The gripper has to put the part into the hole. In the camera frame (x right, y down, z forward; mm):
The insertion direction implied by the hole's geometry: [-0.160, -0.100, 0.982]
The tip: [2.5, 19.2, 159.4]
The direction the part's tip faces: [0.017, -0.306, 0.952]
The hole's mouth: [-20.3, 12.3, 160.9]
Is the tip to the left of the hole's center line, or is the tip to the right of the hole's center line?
Right

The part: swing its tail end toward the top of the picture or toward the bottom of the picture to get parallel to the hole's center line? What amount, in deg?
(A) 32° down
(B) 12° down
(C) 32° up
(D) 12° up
D

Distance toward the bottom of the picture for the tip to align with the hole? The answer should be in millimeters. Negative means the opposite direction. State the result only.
-6.8

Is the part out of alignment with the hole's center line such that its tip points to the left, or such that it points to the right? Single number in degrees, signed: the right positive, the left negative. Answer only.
10
